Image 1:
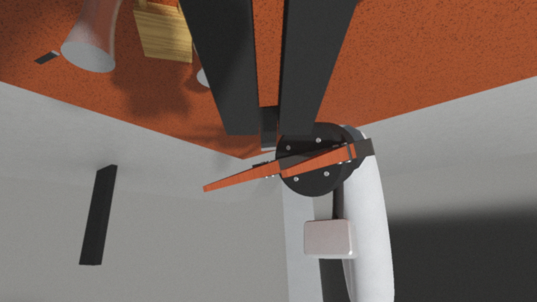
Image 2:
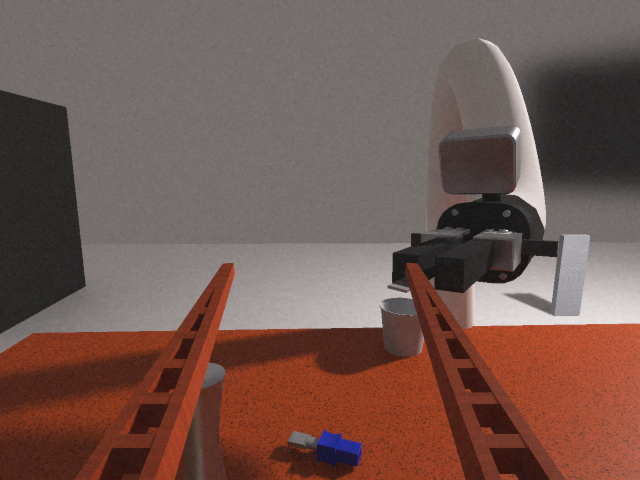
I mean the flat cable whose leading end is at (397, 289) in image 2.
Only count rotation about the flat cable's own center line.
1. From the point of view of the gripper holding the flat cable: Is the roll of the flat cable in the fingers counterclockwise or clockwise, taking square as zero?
counterclockwise
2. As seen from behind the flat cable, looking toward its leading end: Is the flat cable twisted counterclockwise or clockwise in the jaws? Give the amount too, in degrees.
counterclockwise, 6.2°
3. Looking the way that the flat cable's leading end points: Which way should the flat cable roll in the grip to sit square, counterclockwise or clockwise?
clockwise
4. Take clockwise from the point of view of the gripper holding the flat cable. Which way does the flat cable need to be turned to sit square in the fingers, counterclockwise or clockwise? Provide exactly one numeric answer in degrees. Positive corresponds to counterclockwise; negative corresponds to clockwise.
-6.2
